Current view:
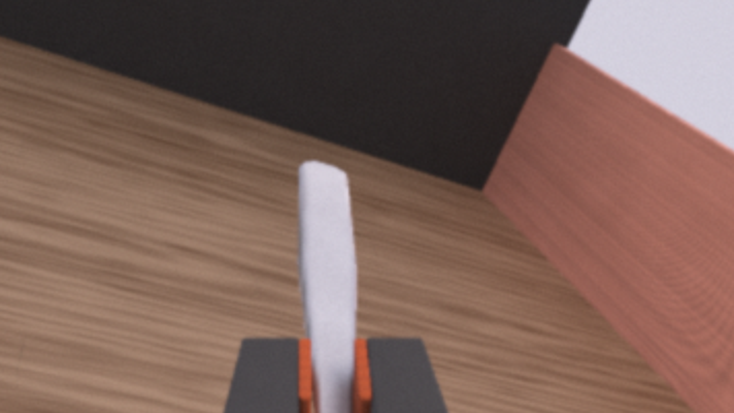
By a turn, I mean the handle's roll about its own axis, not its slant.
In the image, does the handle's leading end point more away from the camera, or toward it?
Away

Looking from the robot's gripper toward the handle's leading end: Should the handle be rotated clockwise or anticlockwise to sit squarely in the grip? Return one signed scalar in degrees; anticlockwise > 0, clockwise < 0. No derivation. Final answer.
+16
